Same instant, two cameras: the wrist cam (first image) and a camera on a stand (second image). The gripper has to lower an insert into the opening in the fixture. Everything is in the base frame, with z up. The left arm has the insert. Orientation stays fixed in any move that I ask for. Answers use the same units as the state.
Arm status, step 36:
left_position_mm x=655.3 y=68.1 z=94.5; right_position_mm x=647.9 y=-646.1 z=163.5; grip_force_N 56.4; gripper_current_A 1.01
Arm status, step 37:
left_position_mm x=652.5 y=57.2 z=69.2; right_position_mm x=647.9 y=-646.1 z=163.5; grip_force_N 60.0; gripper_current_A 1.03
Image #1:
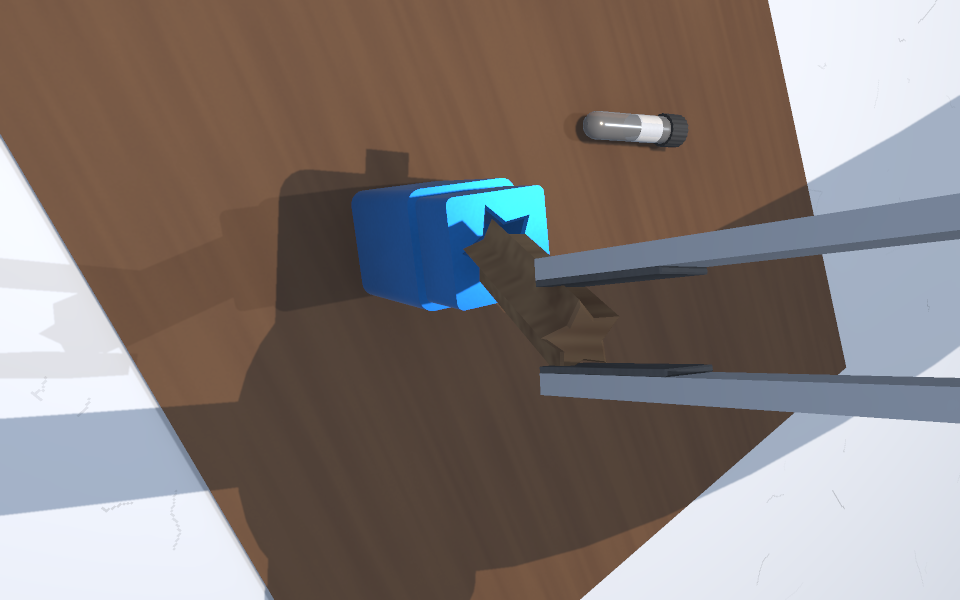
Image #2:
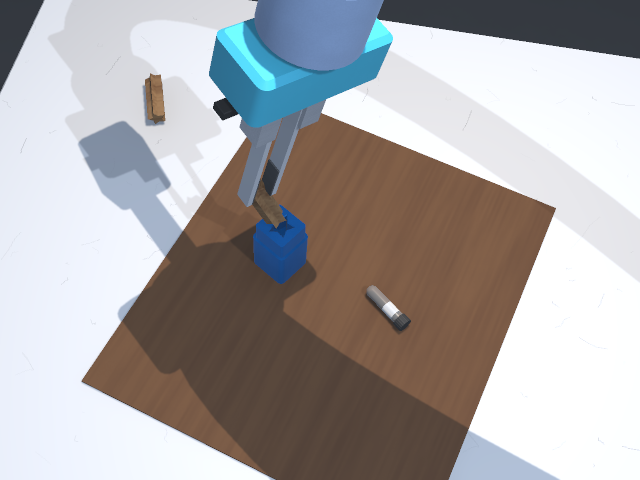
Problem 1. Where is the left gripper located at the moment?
x=652.5 y=57.2 z=69.2
